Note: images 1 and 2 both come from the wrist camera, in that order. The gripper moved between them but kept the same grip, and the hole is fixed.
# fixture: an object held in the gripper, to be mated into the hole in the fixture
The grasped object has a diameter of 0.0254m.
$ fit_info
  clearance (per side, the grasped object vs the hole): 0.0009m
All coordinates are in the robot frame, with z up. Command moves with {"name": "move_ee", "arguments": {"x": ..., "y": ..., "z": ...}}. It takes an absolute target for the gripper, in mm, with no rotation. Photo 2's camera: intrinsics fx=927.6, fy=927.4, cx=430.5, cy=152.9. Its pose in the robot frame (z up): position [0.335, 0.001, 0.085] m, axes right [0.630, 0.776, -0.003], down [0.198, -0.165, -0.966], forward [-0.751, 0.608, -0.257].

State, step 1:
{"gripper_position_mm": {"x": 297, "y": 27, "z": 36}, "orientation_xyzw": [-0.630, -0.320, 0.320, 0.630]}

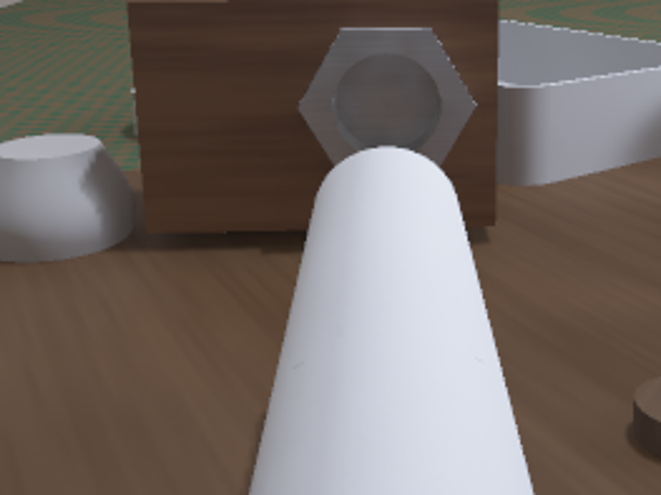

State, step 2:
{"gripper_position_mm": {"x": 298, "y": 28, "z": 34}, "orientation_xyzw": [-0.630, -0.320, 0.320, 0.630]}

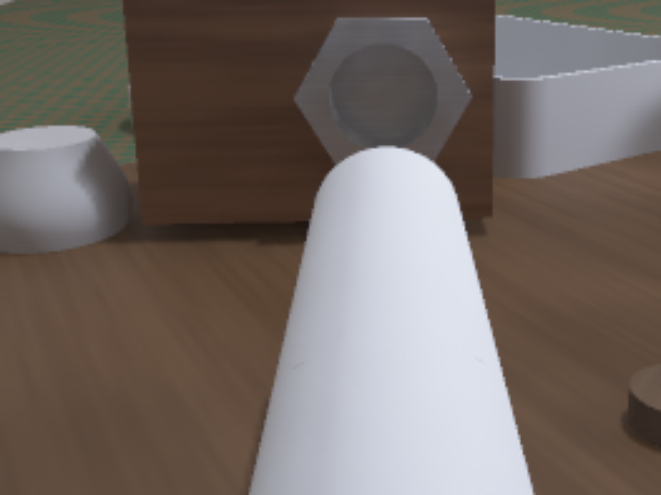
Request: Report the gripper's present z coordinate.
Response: 34 mm
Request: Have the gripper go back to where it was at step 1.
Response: {"name": "move_ee", "arguments": {"x": 297, "y": 27, "z": 36}}
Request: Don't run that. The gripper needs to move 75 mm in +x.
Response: {"name": "move_ee", "arguments": {"x": 373, "y": 28, "z": 34}}
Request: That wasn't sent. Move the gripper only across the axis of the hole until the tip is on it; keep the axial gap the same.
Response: {"name": "move_ee", "arguments": {"x": 298, "y": 28, "z": 40}}
